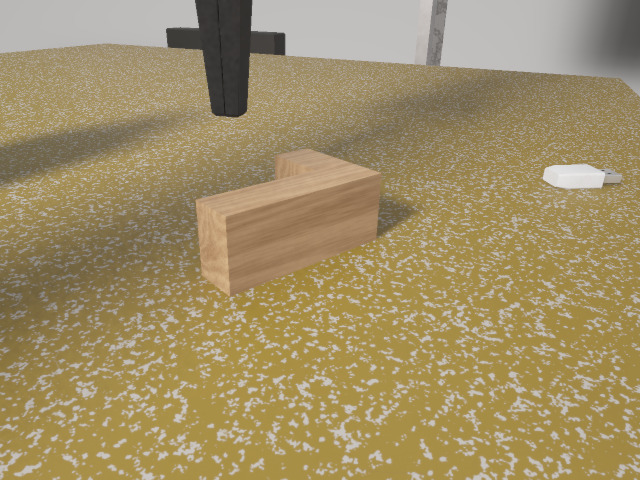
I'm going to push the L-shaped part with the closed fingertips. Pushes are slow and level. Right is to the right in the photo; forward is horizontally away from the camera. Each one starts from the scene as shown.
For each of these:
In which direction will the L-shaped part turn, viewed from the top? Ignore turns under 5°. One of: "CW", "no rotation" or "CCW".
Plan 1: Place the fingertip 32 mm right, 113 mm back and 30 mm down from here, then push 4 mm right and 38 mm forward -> CW
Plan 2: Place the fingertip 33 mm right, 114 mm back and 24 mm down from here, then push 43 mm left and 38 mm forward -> CW
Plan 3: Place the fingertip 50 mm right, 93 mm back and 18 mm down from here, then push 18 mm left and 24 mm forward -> CW
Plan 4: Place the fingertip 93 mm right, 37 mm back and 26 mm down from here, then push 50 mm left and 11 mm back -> CCW
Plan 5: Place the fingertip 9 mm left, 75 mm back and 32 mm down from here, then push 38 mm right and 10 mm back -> CCW
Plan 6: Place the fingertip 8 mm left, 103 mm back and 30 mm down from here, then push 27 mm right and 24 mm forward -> no rotation
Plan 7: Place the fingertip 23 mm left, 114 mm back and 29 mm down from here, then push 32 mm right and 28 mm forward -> no rotation
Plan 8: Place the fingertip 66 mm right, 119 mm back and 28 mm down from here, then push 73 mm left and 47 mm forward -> CW
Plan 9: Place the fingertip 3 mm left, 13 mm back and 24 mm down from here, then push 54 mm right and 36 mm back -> CW
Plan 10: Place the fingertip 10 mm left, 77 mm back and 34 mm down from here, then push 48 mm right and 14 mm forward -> CCW
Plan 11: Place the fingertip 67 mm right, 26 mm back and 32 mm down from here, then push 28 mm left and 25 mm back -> CCW
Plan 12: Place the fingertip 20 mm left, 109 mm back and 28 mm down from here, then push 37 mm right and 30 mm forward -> no rotation
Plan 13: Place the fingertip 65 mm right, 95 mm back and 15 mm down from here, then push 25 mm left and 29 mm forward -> no rotation
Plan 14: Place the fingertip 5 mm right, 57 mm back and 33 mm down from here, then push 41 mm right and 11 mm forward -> CW
